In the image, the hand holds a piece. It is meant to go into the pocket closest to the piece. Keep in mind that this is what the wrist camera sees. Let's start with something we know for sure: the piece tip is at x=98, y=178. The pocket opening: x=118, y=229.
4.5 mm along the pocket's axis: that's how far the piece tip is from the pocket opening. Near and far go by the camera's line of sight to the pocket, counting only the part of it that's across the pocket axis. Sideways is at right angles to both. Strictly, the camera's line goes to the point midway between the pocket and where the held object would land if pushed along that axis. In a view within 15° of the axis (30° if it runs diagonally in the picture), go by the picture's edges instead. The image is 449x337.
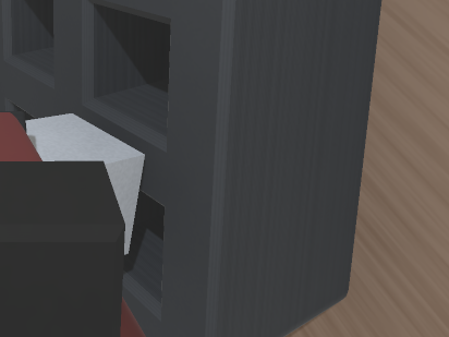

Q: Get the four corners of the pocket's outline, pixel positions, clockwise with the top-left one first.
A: x=86, y=160, x=157, y=209, x=154, y=307, x=86, y=244
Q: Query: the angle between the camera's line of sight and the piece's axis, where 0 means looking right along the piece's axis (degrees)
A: 47.9°
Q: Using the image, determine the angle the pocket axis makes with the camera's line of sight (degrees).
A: 57.3°
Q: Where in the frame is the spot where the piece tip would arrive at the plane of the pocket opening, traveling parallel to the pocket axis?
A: x=114, y=173
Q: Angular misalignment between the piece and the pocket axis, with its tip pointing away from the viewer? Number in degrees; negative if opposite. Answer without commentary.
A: 9.5
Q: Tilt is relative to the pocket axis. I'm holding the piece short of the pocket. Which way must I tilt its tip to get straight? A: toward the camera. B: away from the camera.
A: A
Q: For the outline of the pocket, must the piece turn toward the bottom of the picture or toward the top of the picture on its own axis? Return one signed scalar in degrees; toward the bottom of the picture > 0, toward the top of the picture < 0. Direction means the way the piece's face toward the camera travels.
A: -2.1
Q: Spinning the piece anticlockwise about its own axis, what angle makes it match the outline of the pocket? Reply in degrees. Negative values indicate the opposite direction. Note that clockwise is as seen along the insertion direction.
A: 2.1
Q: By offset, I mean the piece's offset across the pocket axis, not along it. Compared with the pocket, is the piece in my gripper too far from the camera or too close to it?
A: It's too close to the camera.
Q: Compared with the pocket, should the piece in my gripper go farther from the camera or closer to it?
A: It should go farther from the camera.
